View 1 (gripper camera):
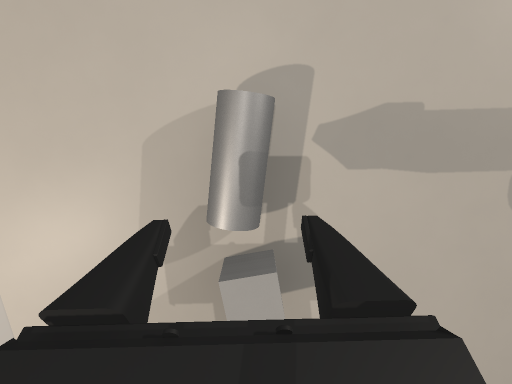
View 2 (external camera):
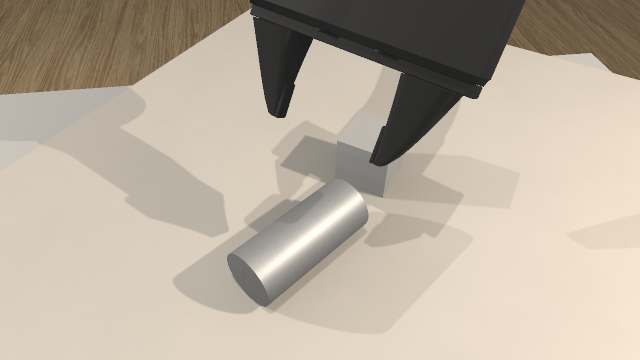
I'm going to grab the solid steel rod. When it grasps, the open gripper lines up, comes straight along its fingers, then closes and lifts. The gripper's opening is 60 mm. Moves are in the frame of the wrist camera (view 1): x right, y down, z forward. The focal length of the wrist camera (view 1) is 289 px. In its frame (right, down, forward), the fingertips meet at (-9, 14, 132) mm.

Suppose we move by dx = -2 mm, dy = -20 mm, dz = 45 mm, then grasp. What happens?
It slips out of the fingers as they lift.

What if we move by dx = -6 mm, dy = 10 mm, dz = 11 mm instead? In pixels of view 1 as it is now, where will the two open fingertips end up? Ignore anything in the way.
(165, 242) and (286, 239)

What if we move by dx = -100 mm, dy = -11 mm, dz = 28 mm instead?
(3, 199) and (112, 195)

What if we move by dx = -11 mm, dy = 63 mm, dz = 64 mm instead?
(181, 307) and (269, 305)

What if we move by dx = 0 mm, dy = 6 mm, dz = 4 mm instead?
(172, 237) and (300, 233)
